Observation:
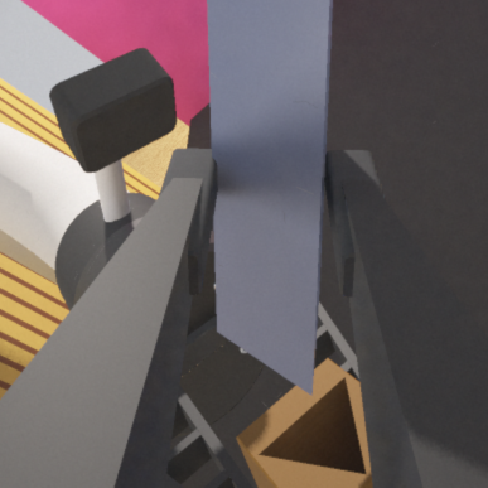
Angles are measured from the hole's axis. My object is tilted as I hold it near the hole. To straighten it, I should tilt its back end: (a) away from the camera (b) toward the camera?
a
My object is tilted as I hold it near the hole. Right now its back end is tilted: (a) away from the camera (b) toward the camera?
b
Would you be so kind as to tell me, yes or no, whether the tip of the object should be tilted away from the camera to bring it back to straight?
No
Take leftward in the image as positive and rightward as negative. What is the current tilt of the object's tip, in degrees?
18°
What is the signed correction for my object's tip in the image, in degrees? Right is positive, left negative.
18°
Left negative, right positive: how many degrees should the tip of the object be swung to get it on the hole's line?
18°
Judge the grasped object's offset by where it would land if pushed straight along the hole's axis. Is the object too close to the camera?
No.
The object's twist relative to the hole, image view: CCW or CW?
CW
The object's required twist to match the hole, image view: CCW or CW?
CCW
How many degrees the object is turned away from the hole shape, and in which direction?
11° clockwise
